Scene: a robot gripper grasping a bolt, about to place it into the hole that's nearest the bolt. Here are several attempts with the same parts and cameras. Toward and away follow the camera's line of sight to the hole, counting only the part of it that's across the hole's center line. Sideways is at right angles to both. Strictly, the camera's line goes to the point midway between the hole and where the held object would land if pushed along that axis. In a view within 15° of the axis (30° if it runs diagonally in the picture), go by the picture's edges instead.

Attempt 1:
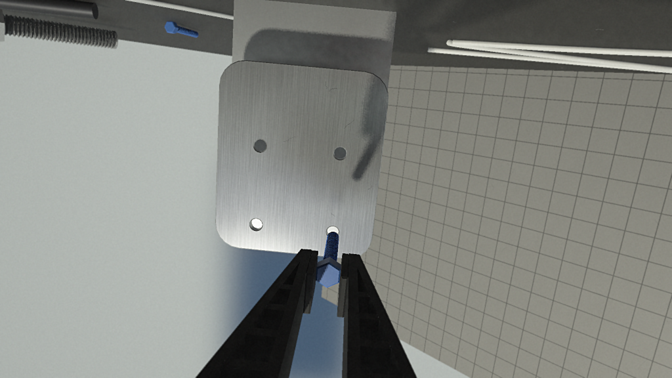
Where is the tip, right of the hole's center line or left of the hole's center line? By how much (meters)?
right, 0.0004 m
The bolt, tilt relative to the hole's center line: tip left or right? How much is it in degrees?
0°
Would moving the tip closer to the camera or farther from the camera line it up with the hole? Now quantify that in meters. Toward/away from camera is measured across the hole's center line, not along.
farther, 0.0077 m
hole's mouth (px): (332, 232)
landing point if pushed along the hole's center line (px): (335, 217)

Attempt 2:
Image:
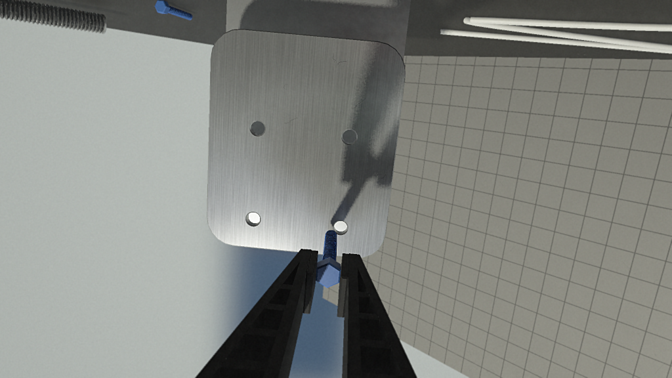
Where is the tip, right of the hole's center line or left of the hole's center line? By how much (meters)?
left, 0.0035 m
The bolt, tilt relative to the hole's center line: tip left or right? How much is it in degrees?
left, 1°
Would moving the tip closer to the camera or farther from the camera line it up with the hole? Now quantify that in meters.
closer, 0.0018 m
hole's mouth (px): (340, 227)
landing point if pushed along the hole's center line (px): (331, 230)

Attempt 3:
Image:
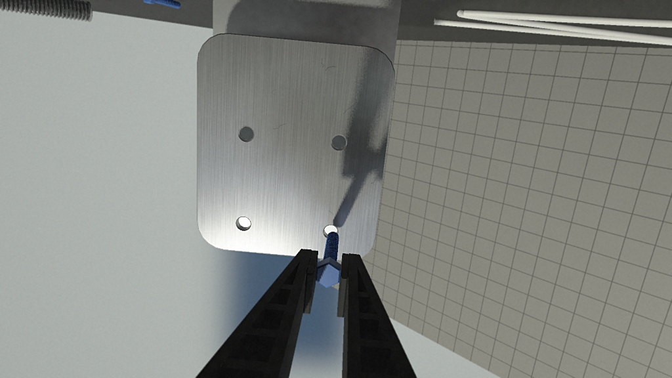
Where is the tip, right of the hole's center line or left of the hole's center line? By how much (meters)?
right, 0.0012 m
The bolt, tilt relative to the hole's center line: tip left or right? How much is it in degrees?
right, 1°
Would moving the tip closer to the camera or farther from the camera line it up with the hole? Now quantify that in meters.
farther, 0.0002 m
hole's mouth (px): (330, 231)
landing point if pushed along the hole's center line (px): (333, 231)

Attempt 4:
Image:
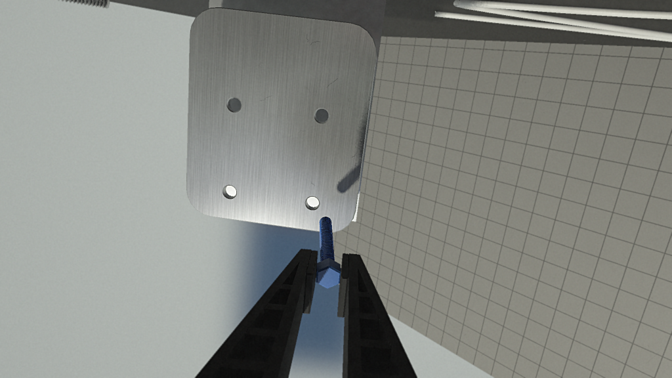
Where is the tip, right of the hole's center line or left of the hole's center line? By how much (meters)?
right, 0.0078 m
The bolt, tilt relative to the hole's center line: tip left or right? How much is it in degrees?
left, 10°
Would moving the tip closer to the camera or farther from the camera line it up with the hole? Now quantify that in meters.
closer, 0.0002 m
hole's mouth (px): (312, 203)
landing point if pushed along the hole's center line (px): (329, 209)

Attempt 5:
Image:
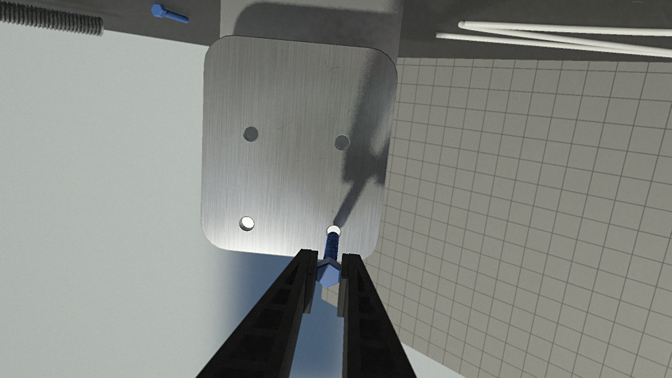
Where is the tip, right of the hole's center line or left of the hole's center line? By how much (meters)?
0.0000 m
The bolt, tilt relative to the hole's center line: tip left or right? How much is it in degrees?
0°
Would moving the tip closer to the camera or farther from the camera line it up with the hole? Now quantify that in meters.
0.0000 m
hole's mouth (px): (333, 232)
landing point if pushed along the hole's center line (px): (333, 232)

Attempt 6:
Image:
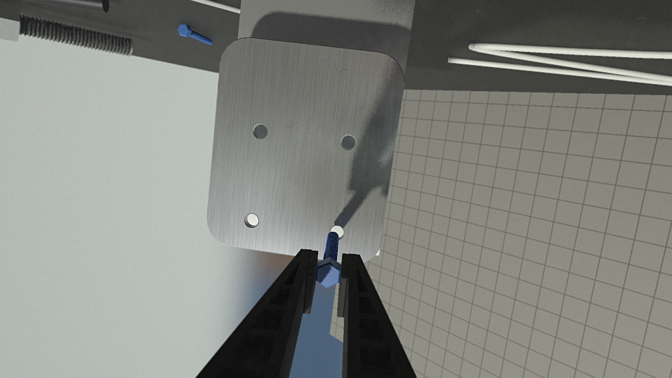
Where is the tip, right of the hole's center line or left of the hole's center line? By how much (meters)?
left, 0.0011 m
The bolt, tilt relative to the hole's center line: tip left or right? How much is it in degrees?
left, 2°
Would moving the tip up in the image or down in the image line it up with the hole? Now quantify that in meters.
up, 0.0004 m
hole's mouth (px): (336, 232)
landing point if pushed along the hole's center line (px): (334, 233)

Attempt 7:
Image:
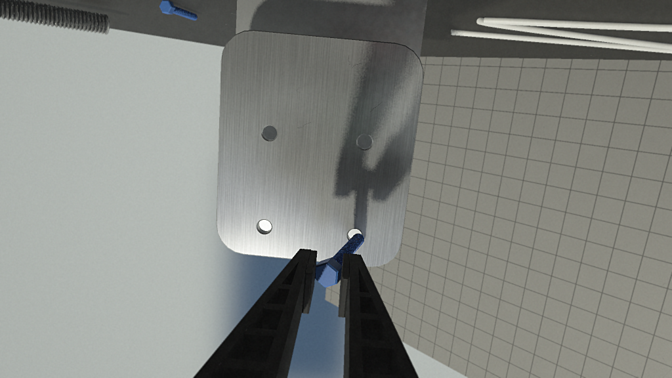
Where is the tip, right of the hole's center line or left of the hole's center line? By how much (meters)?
right, 0.0015 m
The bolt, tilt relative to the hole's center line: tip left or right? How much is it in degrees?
right, 17°
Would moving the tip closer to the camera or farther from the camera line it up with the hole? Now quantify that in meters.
closer, 0.0010 m
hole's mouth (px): (354, 235)
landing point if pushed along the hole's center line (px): (358, 238)
